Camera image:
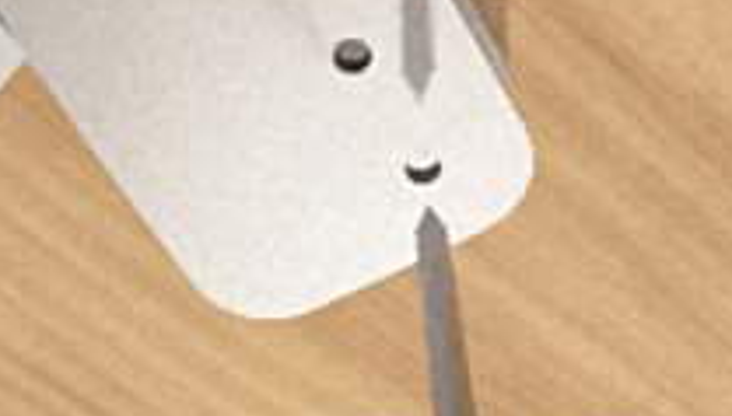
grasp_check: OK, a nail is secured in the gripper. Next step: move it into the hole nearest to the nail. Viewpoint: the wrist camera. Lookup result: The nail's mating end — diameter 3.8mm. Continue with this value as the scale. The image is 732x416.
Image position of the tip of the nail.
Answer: [428, 205]
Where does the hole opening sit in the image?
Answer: [423, 169]
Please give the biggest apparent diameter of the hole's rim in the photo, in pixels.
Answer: 35 px
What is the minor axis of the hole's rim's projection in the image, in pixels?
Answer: 30 px
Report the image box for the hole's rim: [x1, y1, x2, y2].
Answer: [405, 153, 440, 184]
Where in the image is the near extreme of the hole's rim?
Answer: [421, 153]
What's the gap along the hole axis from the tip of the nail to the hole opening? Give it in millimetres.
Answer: 10.9 mm
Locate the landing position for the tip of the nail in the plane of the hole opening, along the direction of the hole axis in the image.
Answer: [422, 160]
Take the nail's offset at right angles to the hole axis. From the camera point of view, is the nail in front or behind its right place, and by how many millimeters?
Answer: In front, 1.3 mm
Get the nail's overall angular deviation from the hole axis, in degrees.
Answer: 0 degrees
